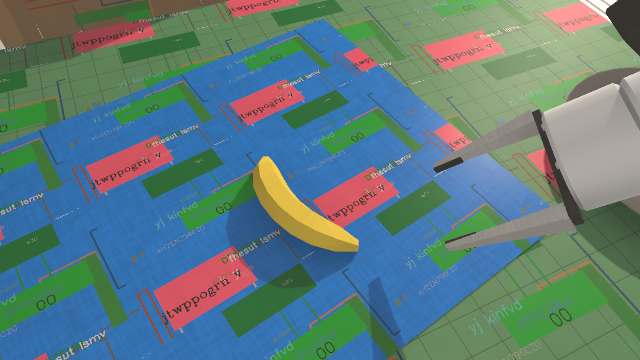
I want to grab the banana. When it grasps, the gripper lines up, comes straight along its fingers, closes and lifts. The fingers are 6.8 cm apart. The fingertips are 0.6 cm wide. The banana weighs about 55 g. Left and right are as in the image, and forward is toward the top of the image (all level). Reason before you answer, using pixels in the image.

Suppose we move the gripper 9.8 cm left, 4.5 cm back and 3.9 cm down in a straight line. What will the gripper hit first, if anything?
Path of the gripper's tip: (440, 205) to (313, 277)
Height above the table: 5.0 cm to 1.1 cm
After 9.3 cm, a finger hits the banana at (340, 227).
Answer: The banana
